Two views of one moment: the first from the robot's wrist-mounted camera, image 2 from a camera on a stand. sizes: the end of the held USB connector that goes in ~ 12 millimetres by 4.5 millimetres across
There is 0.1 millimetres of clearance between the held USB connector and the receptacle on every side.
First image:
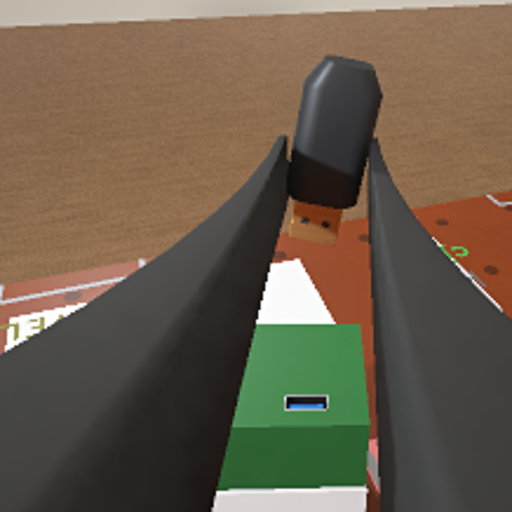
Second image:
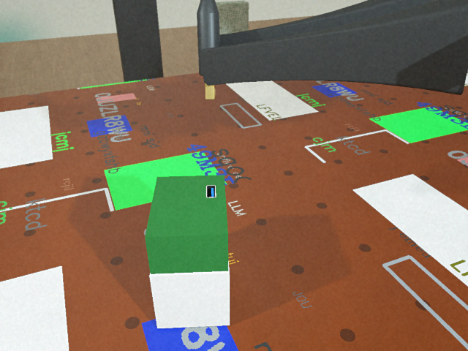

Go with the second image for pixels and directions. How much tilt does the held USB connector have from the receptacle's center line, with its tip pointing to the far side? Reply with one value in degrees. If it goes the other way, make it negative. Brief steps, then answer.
Tip at (210, 97)
30 mm back along its center line: (208, 36)
If it were straight, that would be at (208, 38)
The difference has a component of 2.4 px to the far side
At about 0.49 px/mm, that's 2.4 / 0.49 = 4.9 mm
Its tail end leans asin(4.9 / 30) = 9° that way, so its tip points to the near side
=> -9

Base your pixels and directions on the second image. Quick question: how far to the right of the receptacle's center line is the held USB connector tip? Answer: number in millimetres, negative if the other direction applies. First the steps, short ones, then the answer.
Tip at (210, 97), receptacle at (211, 191)
Gap along the axis ≈ 59.1 mm
Pushed straight in, it lands at (213, 190)
Its miss has a component of 2.4 px right
Scale that way ≈ 1.67 px/mm
Offset = 2.4 / 1.67 = 1.4 mm
=> +1.4

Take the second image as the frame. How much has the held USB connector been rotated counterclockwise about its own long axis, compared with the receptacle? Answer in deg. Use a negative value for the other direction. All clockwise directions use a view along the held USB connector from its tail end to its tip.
-4

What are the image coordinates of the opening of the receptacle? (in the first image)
(306, 402)

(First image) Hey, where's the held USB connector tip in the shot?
(312, 236)

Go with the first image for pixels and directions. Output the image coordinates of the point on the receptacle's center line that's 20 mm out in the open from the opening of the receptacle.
(307, 350)

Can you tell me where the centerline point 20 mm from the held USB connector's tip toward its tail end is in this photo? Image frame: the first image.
(326, 167)

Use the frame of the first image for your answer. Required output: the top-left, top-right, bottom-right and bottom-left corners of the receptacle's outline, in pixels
(286, 396), (326, 395), (327, 408), (285, 408)

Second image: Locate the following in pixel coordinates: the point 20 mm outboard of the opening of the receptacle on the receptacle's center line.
(210, 162)

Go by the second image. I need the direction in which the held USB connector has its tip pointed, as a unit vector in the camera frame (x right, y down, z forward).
[0.01, 0.92, 0.38]

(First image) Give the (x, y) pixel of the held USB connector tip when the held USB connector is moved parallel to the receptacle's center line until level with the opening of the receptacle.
(309, 405)
